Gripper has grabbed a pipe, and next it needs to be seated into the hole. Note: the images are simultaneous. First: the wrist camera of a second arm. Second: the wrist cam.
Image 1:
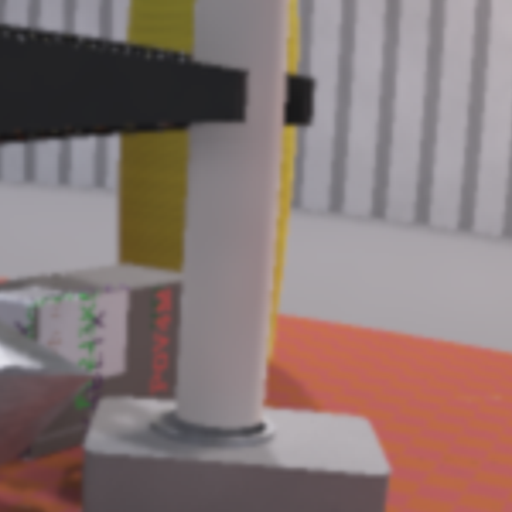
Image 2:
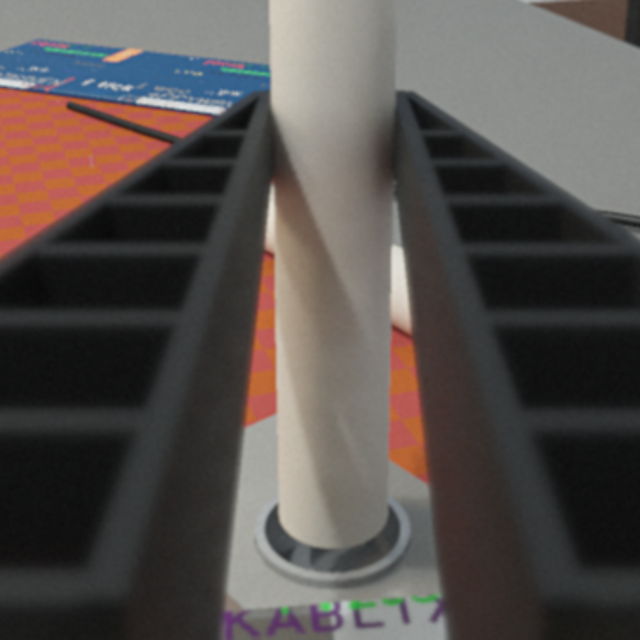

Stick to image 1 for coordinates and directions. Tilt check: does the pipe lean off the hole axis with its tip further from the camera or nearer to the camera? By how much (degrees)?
0°
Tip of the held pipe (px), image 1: [218, 415]
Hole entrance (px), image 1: [213, 421]
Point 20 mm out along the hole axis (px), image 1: [220, 324]
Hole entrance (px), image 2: [332, 526]
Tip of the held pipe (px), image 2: [333, 512]
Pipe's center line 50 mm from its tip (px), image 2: [333, 225]
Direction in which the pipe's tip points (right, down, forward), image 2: [0.00, 0.95, 0.32]
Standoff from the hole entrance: 2 mm
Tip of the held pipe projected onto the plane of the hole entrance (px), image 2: [333, 520]
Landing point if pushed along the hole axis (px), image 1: [217, 423]
